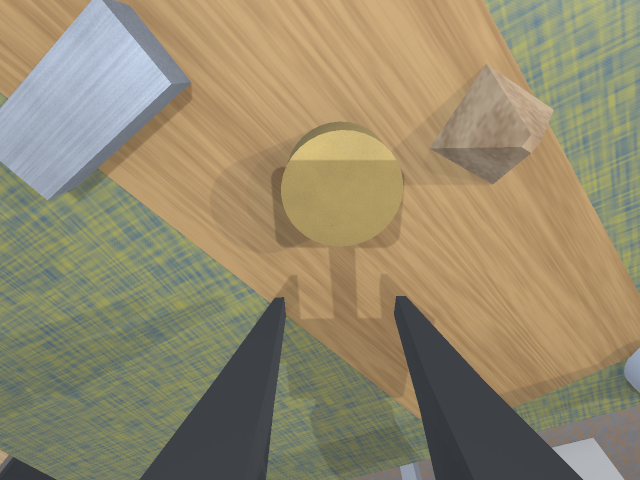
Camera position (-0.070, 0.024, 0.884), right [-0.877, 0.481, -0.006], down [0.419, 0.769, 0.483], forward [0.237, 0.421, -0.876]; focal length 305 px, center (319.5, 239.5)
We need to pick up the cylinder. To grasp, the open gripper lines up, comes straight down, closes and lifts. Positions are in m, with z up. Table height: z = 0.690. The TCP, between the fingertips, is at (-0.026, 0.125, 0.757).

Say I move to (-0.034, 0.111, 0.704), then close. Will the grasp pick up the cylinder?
No.

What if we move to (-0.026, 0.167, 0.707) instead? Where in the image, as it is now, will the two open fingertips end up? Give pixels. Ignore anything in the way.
(322, 298) and (402, 297)

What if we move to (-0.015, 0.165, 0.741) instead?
(306, 336) and (397, 335)

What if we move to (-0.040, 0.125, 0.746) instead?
(309, 282) and (414, 280)

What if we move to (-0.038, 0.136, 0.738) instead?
(314, 288) and (413, 287)
